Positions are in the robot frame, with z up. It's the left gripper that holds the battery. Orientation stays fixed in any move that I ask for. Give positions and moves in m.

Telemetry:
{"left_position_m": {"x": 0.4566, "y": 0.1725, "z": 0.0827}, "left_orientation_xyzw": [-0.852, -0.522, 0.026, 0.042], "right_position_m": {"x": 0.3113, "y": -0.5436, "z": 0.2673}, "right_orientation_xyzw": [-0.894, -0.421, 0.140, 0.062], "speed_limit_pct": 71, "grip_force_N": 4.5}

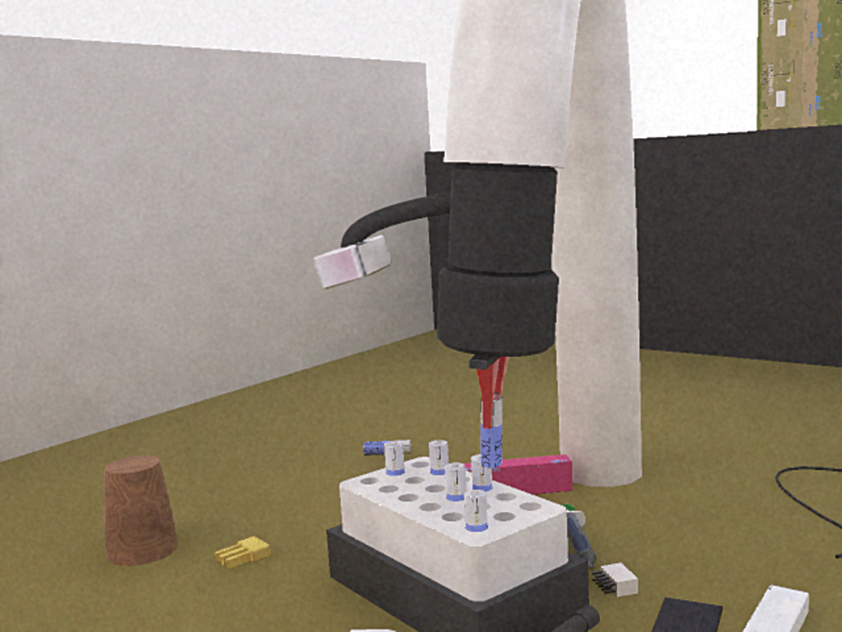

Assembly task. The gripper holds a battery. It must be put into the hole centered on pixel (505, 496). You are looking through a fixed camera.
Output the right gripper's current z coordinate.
0.2673 m
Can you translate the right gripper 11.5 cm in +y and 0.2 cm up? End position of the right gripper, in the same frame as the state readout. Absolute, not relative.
{"x": 0.3113, "y": -0.4286, "z": 0.2693}
